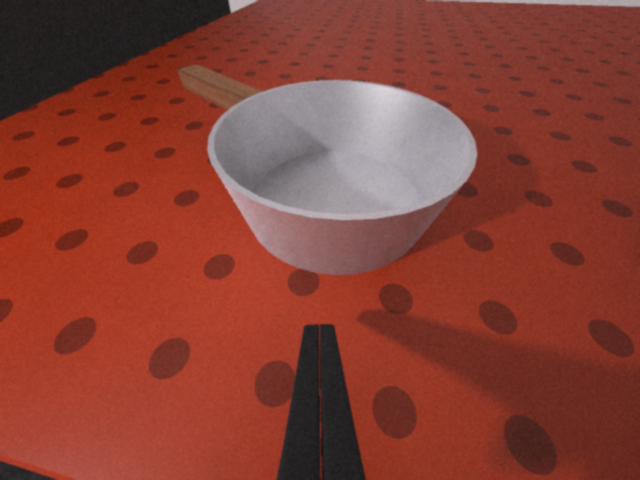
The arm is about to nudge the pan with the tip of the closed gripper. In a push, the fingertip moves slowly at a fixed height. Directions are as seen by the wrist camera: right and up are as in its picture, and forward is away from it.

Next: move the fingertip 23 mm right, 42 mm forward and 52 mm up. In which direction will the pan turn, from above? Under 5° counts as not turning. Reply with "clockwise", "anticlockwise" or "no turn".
anticlockwise

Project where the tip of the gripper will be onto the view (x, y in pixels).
(356, 221)

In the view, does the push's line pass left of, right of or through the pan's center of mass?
Right of it

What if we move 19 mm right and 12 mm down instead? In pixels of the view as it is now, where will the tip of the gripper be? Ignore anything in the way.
(360, 353)

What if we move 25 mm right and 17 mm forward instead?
(366, 316)
